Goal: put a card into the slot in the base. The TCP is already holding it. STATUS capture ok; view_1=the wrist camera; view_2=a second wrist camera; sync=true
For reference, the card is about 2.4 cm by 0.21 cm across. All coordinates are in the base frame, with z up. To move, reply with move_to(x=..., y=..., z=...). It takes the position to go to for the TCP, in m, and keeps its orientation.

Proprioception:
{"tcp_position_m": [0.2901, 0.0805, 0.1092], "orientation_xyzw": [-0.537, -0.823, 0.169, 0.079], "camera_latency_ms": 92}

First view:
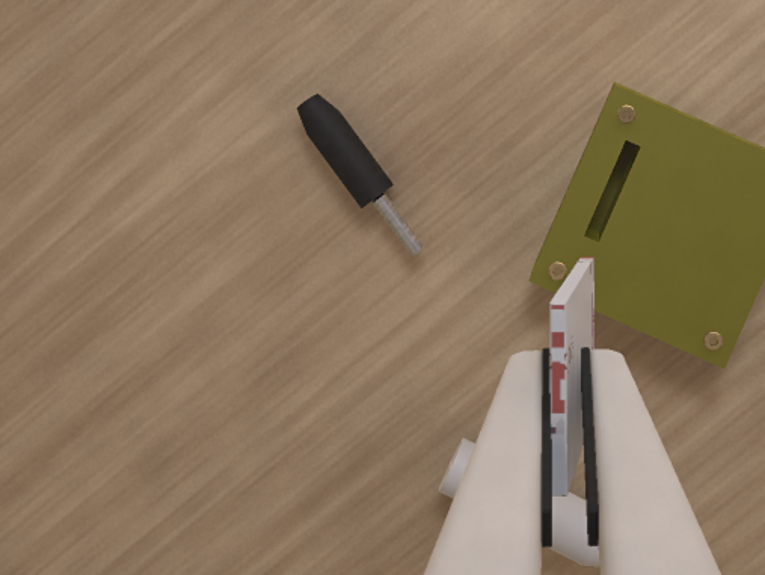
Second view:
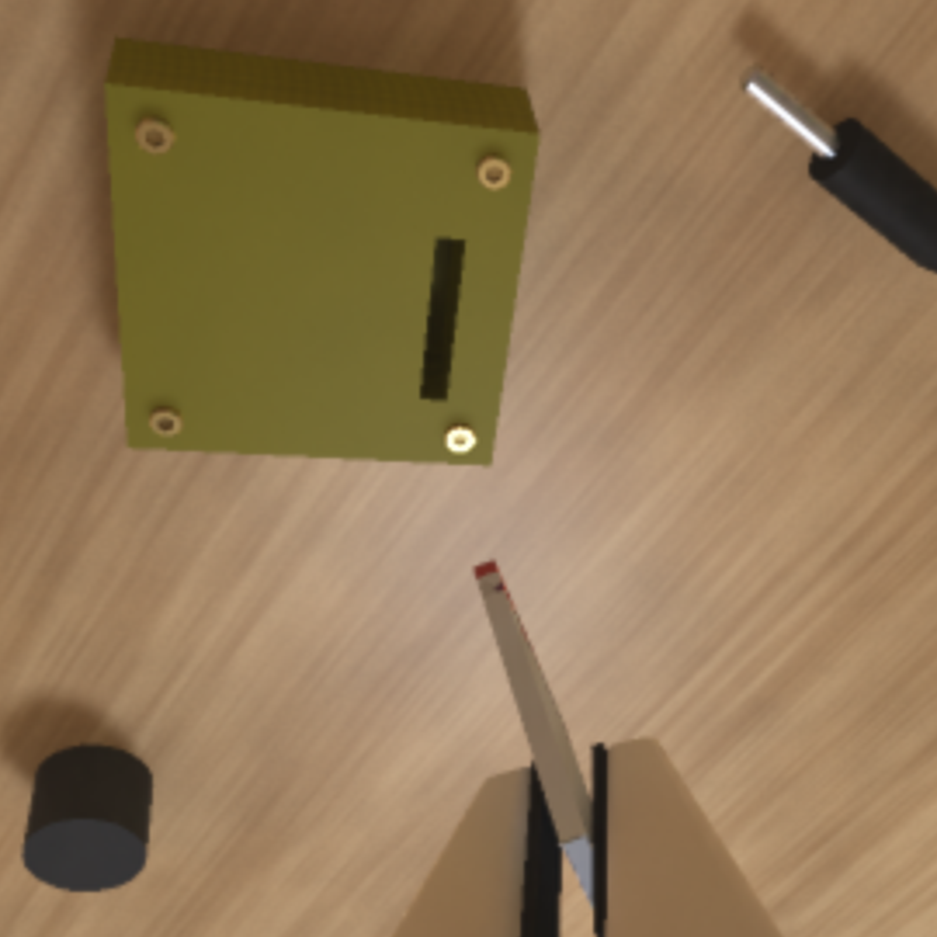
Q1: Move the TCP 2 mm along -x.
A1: move_to(x=0.2881, y=0.0805, z=0.1092)
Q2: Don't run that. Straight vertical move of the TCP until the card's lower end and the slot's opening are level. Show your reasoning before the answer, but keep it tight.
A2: Now at [0.2901, 0.0805, 0.1092]
Move by [0.0000, 0.0000, -0.0773]
x: 0.2901 + 0.0000 = 0.2901
y: 0.0805 + 0.0000 = 0.0805
z: 0.1092 - 0.0773 = 0.0319
So: move_to(x=0.2901, y=0.0805, z=0.0319)
